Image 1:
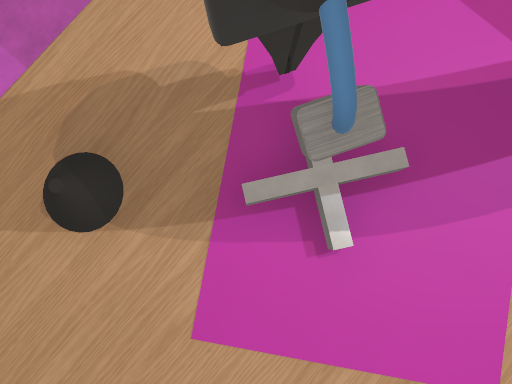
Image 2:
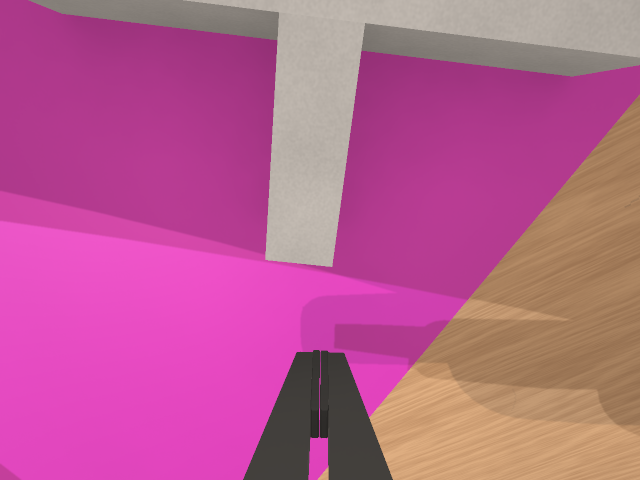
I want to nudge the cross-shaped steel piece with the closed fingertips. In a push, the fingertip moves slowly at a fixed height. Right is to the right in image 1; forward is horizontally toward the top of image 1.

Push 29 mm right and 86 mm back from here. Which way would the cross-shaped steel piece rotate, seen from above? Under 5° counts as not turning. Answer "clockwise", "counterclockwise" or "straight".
straight
